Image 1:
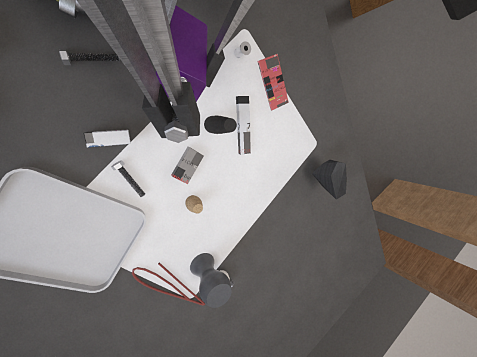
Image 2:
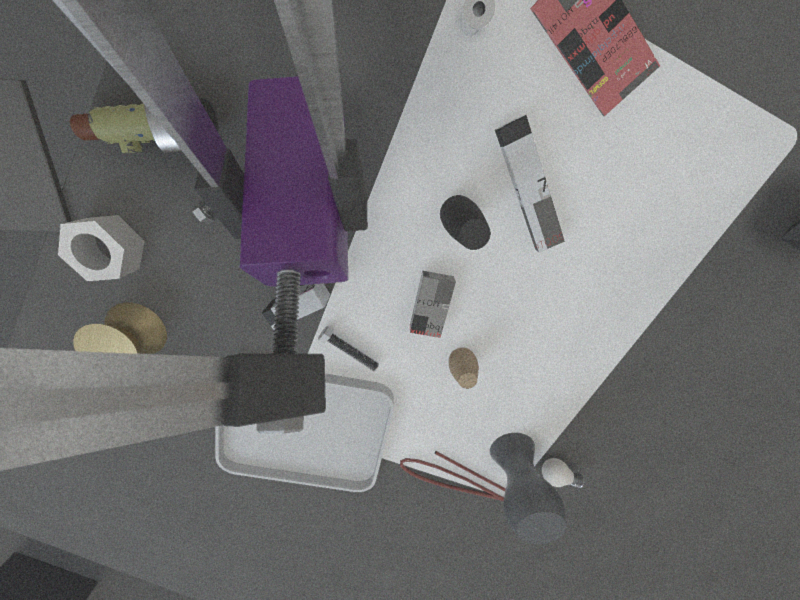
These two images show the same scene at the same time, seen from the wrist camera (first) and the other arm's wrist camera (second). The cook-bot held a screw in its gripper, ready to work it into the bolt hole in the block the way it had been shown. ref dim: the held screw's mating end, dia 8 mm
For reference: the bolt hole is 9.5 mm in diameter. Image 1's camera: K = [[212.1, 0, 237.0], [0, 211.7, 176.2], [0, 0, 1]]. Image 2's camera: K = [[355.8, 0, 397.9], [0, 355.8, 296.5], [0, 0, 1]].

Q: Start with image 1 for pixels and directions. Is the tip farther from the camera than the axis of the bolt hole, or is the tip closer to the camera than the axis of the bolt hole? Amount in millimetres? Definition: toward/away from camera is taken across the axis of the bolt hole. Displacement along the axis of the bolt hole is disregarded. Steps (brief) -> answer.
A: Image 1: tip at (181, 81), bolt hole at (186, 92)
Image 2: tip at (289, 273), bolt hole at (317, 274)
Let g be the gap along the axis, d the offset away from image 1's camera, and s the offset to the right in image 1
s ≈ -4.2 mm
In image 1 it looks -6.8 mm out along the axis: 0.68 g + 0.73 d + 0.01 s = -6.8
In image 2 it looks -0.4 mm out along the axis: 0.95 g + 0.26 d - 0.16 s = -0.4
Solving: g = 1.9 mm, d = -11.0 mm
Answer: 11.0 mm closer
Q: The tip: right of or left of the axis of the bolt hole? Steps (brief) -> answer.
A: Tip at (181, 81), bolt hole at (186, 92)
Gap along the axis ≈ 1.9 mm
Pushed straight in, it lands at (182, 79)
Its miss has a component of 6.0 px left
Scale that way ≈ 1.41 px/mm
Offset = 6.0 / 1.41 = 4.3 mm
Answer: Left
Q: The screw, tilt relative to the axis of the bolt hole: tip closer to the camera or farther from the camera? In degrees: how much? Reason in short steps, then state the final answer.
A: Tip at (181, 81)
50 mm back along its center line: (176, 135)
If it were straight, that would be at (176, 138)
The difference has a component of 3.2 px closer to the camera
At about 0.99 px/mm, that's 3.2 / 0.99 = 3.2 mm
Its back end leans asin(3.2 / 50) = 4° that way, so its tip points farther from the camera
Answer: 4° farther
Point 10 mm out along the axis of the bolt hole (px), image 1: (186, 102)
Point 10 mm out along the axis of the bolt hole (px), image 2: (317, 301)
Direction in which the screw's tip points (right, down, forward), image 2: [-0.03, -0.96, 0.29]
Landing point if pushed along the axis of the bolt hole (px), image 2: (289, 268)
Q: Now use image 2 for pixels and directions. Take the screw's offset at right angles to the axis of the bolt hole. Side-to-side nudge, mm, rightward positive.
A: 9.6 mm
